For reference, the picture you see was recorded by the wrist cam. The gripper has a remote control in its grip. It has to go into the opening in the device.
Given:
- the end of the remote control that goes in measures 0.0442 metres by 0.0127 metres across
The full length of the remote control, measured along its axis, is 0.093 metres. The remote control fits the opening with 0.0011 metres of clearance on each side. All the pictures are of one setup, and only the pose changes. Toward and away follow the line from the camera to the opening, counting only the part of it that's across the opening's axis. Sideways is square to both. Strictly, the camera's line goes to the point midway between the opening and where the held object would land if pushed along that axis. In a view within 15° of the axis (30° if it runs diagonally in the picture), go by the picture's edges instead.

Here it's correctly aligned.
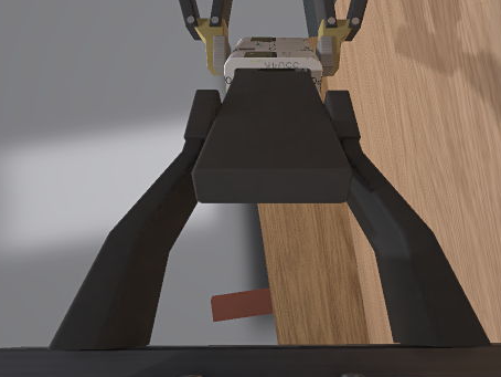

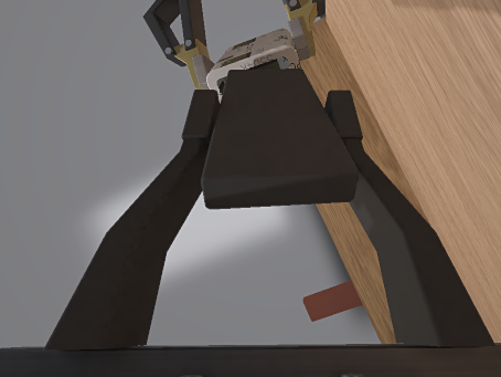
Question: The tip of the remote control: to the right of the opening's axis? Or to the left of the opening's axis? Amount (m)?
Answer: 0.0072 m right

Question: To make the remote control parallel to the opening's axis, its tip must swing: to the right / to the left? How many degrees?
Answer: 4 degrees right

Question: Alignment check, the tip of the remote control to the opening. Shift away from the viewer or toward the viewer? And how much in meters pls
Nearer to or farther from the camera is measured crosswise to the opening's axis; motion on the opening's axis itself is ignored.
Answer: 0.0032 m away

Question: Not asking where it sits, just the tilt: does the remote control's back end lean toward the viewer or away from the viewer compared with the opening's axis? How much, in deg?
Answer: 1 degree away

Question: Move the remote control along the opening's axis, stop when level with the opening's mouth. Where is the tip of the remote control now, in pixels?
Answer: (266, 76)

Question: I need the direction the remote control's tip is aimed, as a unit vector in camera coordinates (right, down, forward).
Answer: [-0.08, -0.50, 0.86]

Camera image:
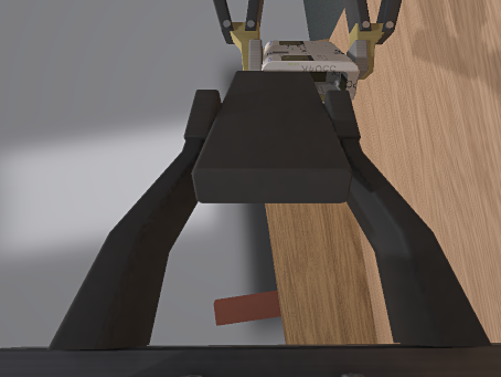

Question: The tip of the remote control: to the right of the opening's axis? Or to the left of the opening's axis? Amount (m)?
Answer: 0.0211 m left

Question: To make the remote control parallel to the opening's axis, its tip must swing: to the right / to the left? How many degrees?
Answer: 0 degrees

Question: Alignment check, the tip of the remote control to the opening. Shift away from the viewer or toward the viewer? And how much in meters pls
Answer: 0.0067 m away

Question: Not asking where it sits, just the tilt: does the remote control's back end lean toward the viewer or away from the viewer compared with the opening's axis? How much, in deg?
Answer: 1 degree away

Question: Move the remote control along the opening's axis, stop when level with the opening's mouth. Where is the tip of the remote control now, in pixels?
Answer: (272, 80)

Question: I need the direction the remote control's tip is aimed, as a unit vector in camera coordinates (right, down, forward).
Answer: [-0.01, -0.48, 0.88]

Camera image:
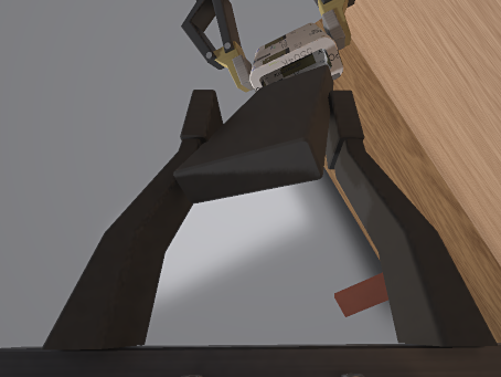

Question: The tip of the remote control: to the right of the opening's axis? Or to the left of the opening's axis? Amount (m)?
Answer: 0.0018 m left

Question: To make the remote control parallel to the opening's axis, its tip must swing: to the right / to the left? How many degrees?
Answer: 12 degrees left

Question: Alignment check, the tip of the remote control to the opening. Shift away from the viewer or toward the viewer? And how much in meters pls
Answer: 0.0030 m toward

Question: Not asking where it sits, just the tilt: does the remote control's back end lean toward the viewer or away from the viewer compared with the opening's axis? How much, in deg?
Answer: 7 degrees toward

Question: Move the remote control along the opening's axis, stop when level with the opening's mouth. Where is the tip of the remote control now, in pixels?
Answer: (293, 78)

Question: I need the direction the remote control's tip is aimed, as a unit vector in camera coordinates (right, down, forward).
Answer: [0.23, -0.41, 0.88]

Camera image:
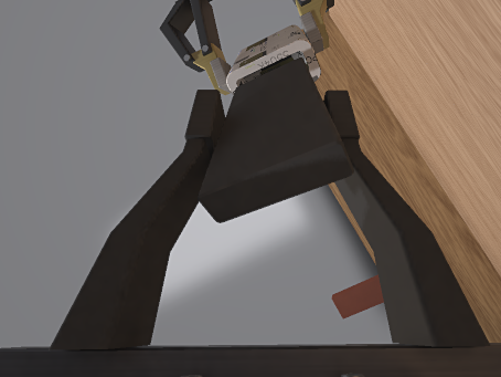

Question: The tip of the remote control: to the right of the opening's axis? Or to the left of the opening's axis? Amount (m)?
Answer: 0.0002 m left

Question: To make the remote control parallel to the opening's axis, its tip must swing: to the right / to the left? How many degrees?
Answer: 0 degrees

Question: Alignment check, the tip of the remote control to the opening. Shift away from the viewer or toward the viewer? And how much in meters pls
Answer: 0.0001 m toward

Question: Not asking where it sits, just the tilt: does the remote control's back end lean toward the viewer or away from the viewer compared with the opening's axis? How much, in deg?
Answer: 0 degrees

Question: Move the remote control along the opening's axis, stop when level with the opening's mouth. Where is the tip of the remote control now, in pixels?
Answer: (272, 76)

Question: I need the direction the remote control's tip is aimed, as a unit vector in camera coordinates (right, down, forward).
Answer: [-0.02, -0.47, 0.88]

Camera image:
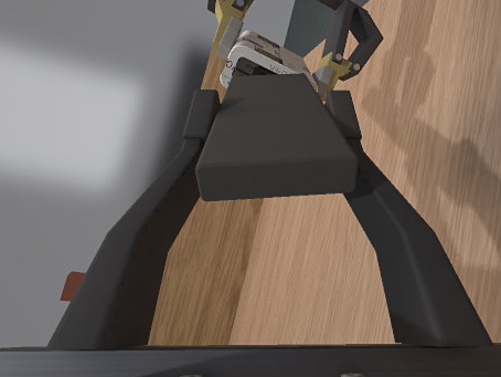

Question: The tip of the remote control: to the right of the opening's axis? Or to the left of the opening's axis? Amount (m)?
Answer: 0.0006 m left

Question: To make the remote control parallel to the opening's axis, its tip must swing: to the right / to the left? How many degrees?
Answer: 1 degree right

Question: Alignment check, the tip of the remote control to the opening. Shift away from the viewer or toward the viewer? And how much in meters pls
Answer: 0.0003 m away

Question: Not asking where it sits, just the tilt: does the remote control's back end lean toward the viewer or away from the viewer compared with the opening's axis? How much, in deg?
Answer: 2 degrees toward

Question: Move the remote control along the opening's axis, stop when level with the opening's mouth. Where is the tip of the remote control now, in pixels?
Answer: (268, 82)

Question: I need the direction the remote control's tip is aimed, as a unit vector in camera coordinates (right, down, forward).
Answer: [-0.05, -0.43, 0.90]

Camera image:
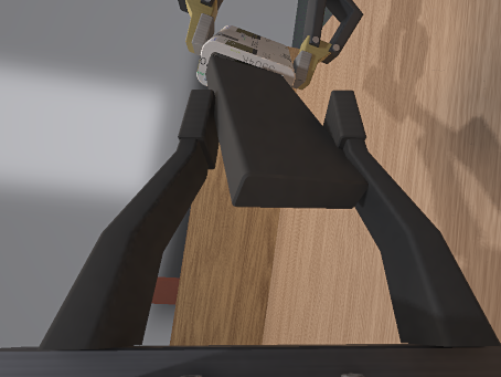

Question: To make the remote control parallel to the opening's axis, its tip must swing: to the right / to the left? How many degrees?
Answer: 18 degrees right

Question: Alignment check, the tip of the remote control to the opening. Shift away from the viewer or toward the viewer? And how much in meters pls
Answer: 0.0026 m away

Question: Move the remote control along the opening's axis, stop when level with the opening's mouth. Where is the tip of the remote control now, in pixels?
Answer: (246, 70)

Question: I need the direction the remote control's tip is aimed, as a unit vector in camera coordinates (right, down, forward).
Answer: [-0.29, -0.54, 0.79]

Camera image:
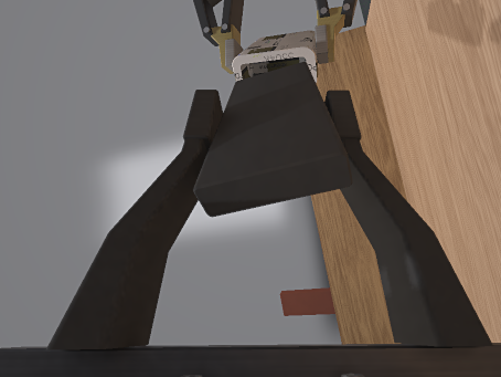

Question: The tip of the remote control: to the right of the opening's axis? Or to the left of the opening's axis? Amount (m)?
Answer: 0.0028 m right

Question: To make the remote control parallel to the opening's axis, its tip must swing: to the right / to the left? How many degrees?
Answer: 9 degrees right

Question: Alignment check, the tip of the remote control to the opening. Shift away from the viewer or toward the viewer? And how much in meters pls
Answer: 0.0039 m away

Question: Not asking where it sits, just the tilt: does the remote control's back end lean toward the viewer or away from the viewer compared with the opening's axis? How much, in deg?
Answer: 6 degrees toward

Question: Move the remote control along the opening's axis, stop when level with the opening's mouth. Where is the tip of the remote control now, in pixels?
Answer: (279, 68)

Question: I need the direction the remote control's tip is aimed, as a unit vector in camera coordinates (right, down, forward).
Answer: [-0.01, -0.48, 0.88]
